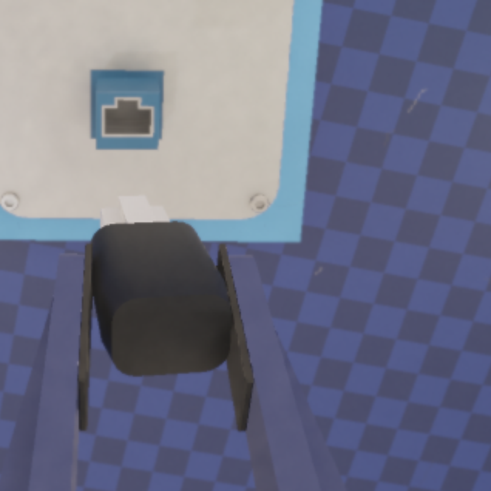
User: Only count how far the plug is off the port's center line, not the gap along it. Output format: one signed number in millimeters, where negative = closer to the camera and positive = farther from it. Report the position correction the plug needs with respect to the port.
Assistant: -5.1
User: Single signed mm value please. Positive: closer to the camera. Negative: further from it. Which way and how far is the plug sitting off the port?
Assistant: -5.1
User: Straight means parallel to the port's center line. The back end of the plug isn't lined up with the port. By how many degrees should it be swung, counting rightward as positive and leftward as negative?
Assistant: -7°
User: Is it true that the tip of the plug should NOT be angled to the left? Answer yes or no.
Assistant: yes
